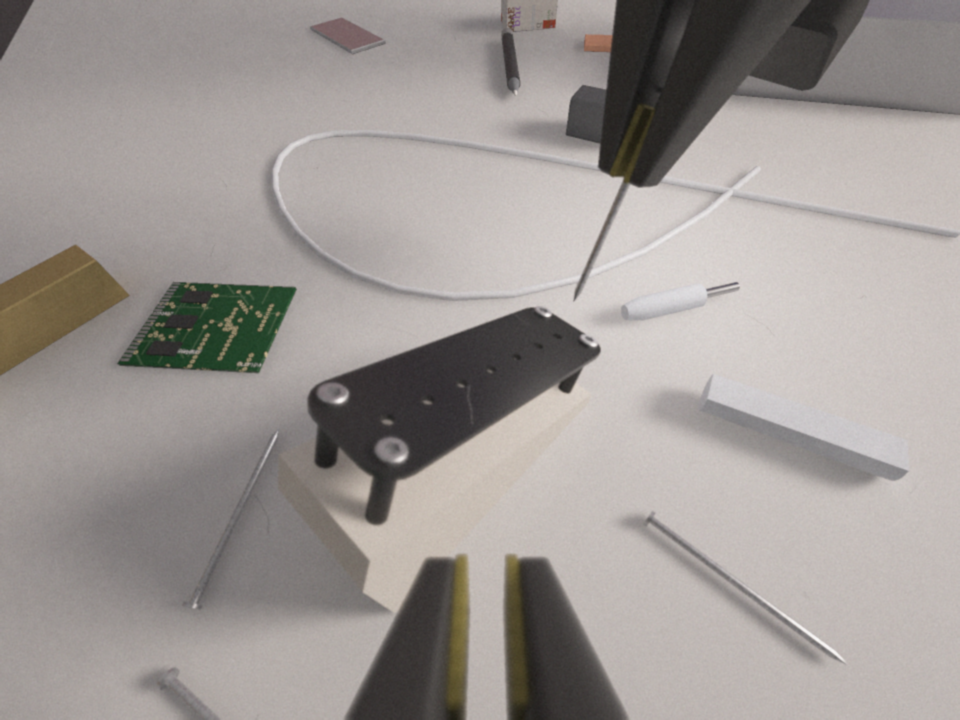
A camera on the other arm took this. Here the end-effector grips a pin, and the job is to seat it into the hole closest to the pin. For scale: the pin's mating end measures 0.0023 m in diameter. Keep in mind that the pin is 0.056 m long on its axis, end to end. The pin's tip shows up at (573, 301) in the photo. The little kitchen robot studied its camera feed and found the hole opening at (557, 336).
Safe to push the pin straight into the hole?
Yes. It's lined up and straight, so push it straight in.

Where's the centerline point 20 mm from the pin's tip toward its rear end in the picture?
(601, 238)

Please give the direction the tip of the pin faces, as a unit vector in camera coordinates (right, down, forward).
[-0.27, 0.78, 0.56]

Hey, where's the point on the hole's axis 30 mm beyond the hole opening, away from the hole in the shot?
(596, 248)

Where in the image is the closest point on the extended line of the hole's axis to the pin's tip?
(573, 301)

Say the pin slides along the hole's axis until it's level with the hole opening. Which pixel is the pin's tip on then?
(557, 336)
